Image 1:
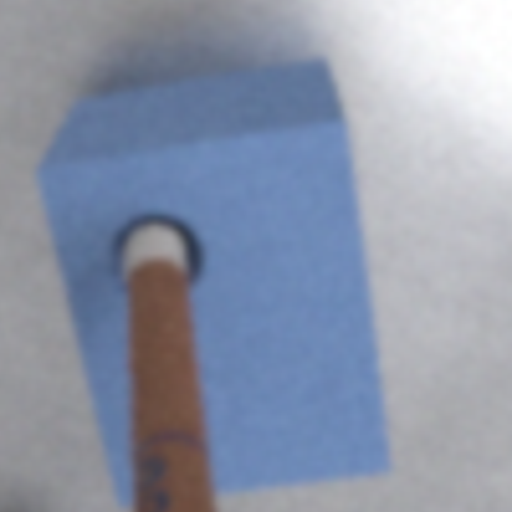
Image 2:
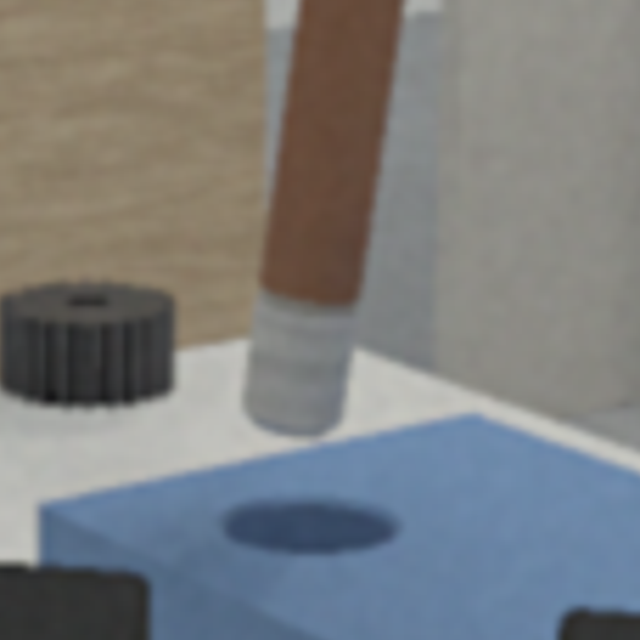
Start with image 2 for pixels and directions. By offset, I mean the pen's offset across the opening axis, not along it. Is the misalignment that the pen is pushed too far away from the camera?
Yes
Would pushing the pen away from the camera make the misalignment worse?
Yes
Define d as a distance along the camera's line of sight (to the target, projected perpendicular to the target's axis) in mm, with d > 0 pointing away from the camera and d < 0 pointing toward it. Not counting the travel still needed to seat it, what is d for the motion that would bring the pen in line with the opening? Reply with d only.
-3.8
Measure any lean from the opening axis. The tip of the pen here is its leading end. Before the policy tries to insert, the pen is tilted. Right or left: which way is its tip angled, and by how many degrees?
Left, 8 degrees
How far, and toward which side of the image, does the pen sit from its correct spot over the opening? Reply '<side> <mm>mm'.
left 1.6mm
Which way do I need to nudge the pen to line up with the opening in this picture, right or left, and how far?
Right, 1.6 mm
